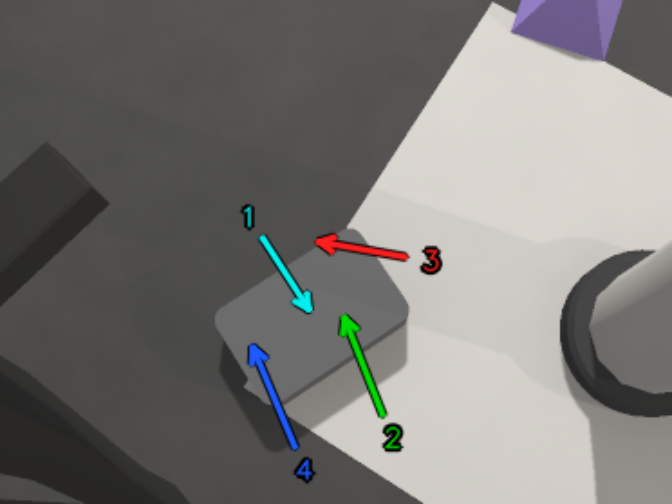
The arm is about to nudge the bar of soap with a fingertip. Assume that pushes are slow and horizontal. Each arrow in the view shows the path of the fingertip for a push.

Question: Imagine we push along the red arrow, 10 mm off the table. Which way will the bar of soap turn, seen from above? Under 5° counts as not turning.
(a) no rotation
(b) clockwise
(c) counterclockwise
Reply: c
